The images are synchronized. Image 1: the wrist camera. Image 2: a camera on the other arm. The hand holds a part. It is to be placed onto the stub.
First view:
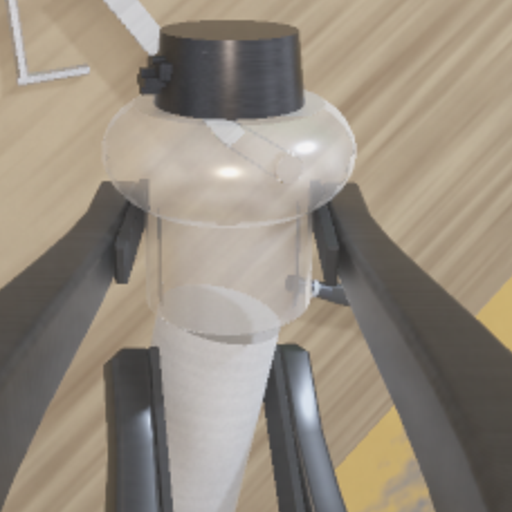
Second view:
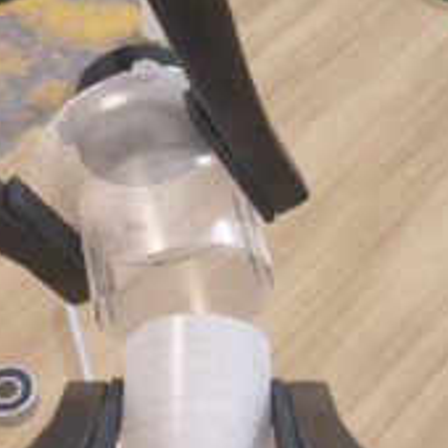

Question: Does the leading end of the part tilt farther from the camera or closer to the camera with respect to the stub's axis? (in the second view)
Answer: closer
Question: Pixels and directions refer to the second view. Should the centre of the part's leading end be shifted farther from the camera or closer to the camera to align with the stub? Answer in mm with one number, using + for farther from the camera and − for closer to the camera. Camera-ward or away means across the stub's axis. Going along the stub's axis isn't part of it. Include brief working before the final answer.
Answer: The second view: leading end at [185, 301], stub at [197, 349]
The first view: leading end at [228, 294], stub at [220, 312]
Let g be the gap along the axis, d the offset away from the second view's camera, and s the offset to the right in the second view
s ≈ -2.1 mm
In the second view it looks 8.4 mm out along the axis: 0.88 g - 0.47 d = 8.4
In the first view it looks 3.8 mm out along the axis: 0.91 g + 0.37 d + 0.21 s = 3.8
Solving: g = 6.8 mm, d = -5.2 mm
Answer: +5.2
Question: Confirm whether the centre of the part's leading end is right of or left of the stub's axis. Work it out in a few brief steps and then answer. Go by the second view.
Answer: Leading end at [185, 301], stub at [197, 349]
Gap along the axis ≈ 6.8 mm
Pushed straight on, it lands at [185, 335]
Its miss has a component of 12.2 px left
Scale that way ≈ 5.81 px/mm
Offset = 12.2 / 5.81 = 2.1 mm
Answer: left
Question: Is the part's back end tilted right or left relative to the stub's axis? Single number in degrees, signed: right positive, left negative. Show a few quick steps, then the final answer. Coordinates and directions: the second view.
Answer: Leading end at [185, 301]
50 mm back along its center line: [138, 100]
If it were straight, that would be at [188, 87]
The difference has a component of 50.8 px left
At about 4.96 px/mm, that's 50.8 / 4.96 = 10.2 mm
Its back end leans asin(10.2 / 50) = 12° that way, so its leading end points right
Answer: -12
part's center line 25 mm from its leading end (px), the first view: [229, 172]
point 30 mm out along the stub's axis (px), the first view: [251, 173]
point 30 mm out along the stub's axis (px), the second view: [198, 210]
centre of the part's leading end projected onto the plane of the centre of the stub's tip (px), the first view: [221, 325]
